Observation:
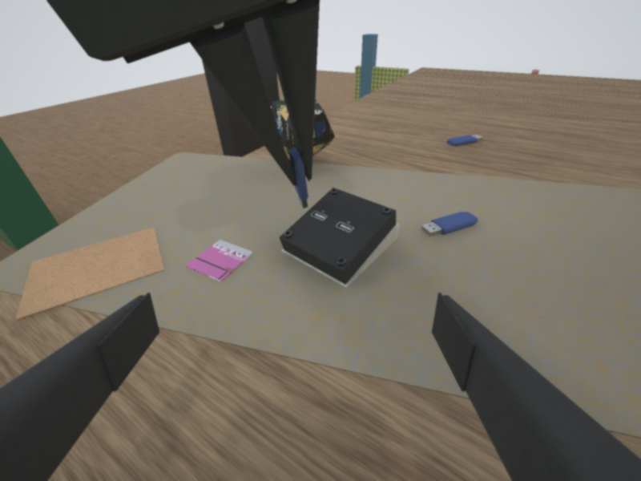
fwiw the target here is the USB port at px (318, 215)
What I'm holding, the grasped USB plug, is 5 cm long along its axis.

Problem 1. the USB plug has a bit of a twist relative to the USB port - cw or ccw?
cw

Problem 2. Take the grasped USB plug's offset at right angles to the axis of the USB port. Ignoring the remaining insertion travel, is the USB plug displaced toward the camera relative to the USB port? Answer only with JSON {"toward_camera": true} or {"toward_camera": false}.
{"toward_camera": false}

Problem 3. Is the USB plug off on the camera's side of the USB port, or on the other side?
the other side

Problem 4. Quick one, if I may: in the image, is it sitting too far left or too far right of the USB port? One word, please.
left

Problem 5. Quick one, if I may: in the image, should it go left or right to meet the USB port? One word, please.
right

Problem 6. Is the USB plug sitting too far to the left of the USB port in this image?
Yes

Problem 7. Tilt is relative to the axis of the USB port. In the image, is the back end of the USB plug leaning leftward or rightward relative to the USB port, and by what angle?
Rightward, 4°

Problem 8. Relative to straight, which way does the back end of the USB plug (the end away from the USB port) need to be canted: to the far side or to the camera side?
Far side

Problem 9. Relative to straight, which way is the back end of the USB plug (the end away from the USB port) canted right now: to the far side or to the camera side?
Camera side
